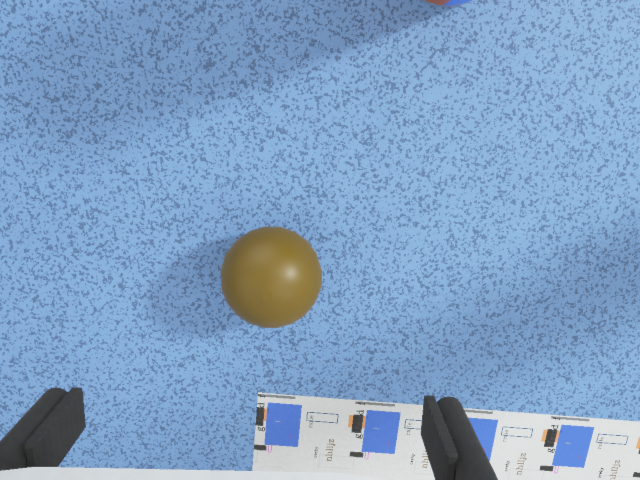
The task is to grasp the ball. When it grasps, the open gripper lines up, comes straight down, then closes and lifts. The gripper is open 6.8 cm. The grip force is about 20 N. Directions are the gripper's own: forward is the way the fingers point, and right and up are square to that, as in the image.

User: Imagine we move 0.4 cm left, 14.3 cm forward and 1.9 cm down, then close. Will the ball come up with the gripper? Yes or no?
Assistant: Yes
